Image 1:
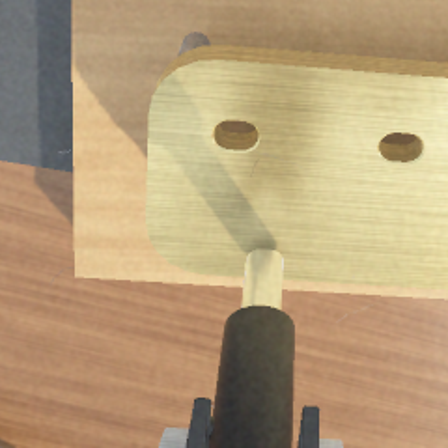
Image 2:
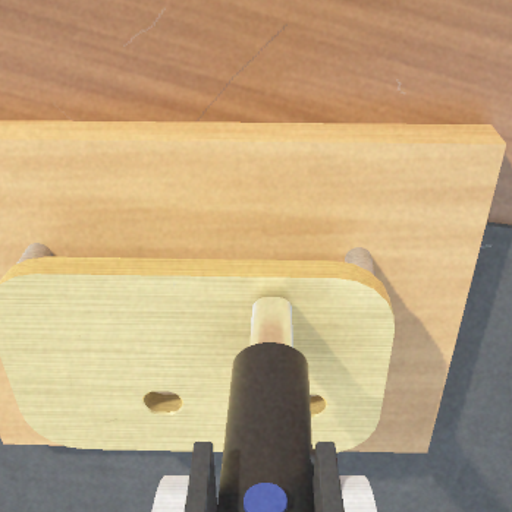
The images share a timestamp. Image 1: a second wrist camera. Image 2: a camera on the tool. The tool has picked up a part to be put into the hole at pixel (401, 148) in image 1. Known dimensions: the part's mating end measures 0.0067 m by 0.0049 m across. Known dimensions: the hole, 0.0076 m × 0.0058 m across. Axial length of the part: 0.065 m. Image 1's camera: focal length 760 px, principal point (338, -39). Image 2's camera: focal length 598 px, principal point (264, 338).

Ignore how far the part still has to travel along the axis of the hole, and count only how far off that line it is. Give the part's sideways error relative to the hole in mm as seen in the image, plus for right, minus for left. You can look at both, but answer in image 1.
-24.7 mm
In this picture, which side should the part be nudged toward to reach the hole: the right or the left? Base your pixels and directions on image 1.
It should be nudged toward the right.
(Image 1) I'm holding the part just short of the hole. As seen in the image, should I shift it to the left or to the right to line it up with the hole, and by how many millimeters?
To the right, 24.7 mm
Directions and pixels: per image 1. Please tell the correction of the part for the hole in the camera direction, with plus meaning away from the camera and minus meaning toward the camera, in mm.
-21.2 mm
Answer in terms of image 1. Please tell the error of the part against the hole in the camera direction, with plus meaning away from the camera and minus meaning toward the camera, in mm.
+21.2 mm
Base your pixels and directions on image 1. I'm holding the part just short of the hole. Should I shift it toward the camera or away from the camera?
I should shift it toward the camera.
